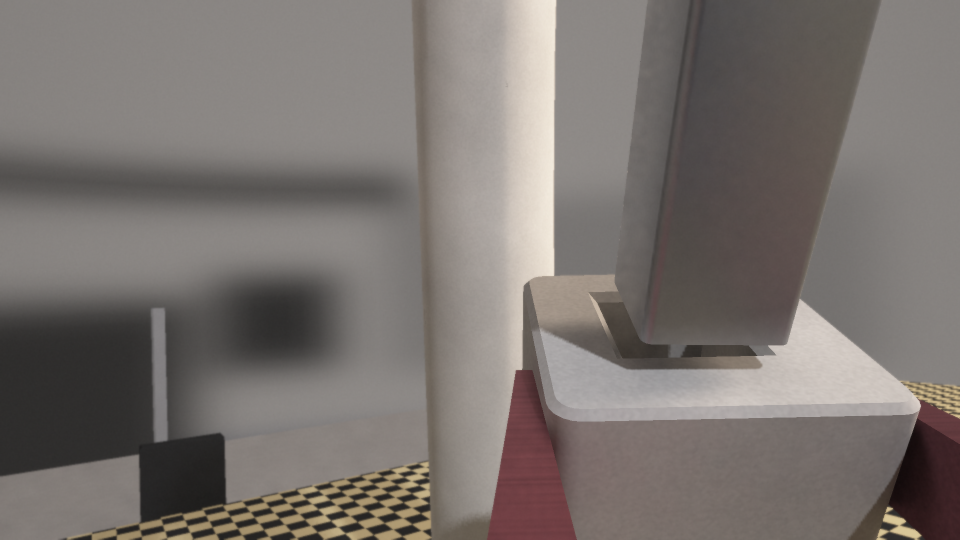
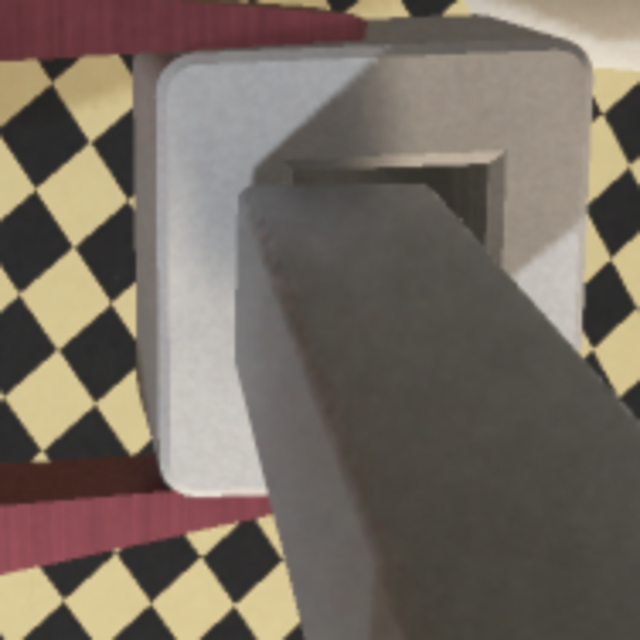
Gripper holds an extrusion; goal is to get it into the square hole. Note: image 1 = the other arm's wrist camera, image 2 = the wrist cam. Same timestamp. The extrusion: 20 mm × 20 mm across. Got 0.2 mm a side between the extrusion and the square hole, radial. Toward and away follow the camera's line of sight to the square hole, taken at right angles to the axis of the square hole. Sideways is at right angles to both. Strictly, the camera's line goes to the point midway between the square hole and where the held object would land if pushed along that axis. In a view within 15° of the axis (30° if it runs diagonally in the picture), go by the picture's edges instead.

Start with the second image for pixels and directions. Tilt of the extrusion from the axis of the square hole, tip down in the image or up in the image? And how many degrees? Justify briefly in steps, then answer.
Tip at [333, 279]
50 mm back along its center line: [404, 419]
If it were straight, that would be at [438, 406]
The difference has a component of 14.4 px down in the image
At about 12.07 px/mm, that's 14.4 / 12.07 = 1.2 mm
Its rear end leans asin(1.2 / 50) = 1° that way, so its tip points up in the image
Answer: 1° up

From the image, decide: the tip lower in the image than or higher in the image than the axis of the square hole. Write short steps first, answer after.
Tip at [333, 279], square hole at [391, 264]
Gap along the axis ≈ 5.6 mm
Pushed straight in, it lands at [324, 269]
Its miss has a component of 5.7 px down in the image
Scale that way ≈ 9.23 px/mm
Offset = 5.7 / 9.23 = 0.6 mm
Answer: lower

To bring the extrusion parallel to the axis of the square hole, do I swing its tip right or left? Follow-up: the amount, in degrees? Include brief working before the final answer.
Tip at [333, 279]
50 mm back along its center line: [404, 419]
If it were straight, that would be at [438, 406]
The difference has a component of 32.9 px left
At about 12.64 px/mm, that's 32.9 / 12.64 = 2.6 mm
Its rear end leans asin(2.6 / 50) = 3° that way, so its tip points right
Answer: 3° left
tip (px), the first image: [692, 308]
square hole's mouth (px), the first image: [671, 320]
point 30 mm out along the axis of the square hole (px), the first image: [694, 135]
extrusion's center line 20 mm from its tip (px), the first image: [717, 178]
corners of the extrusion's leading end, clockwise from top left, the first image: [612, 278], [734, 279], [791, 345], [642, 344]
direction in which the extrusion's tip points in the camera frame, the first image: [0.00, 0.90, 0.44]
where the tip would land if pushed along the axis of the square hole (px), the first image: [688, 341]
